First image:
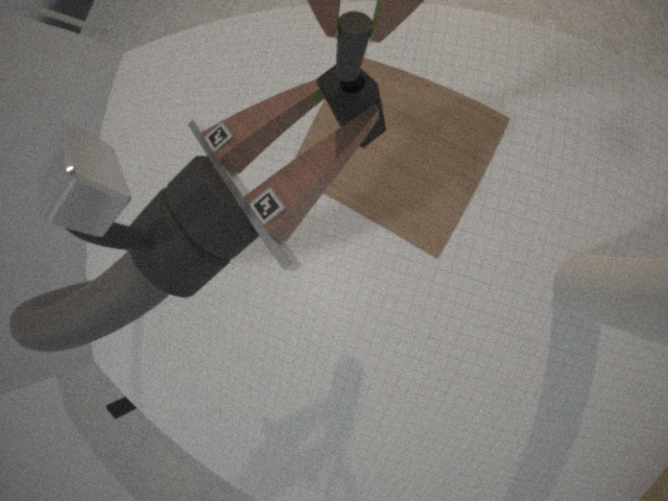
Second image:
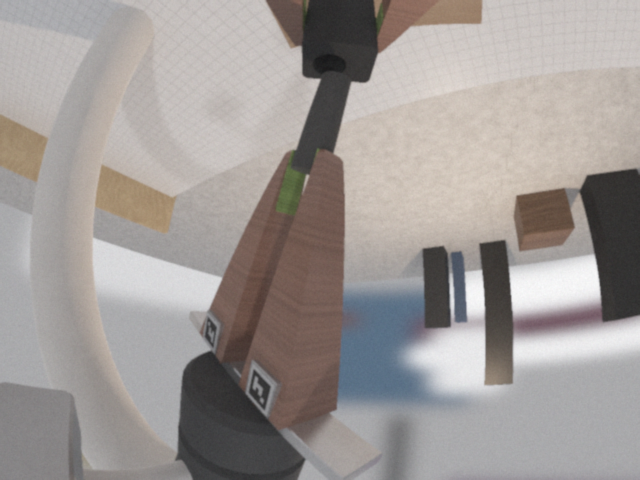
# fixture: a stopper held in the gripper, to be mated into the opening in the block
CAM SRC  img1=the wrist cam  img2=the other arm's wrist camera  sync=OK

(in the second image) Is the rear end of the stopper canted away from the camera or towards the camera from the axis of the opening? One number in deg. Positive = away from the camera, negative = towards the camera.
11

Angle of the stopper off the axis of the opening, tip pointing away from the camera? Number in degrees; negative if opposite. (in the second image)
-11

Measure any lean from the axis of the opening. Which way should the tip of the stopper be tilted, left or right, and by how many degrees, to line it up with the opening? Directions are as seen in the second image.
Left, 12 degrees

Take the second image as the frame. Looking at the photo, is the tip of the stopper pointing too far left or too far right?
It's pointing too far right.
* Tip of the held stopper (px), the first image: (347, 72)
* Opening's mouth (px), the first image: (352, 83)
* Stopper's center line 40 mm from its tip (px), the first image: (354, 29)
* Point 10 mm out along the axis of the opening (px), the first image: (349, 74)
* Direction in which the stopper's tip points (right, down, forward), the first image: [-0.05, -0.01, 1.00]
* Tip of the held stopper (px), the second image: (336, 79)
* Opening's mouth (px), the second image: (329, 65)
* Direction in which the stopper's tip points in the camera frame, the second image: [0.26, -0.96, -0.07]
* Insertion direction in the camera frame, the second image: [0.06, -0.99, 0.12]
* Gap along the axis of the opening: 7.8 mm
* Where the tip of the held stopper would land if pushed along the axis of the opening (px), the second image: (337, 66)
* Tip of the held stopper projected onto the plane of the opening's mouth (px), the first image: (349, 79)
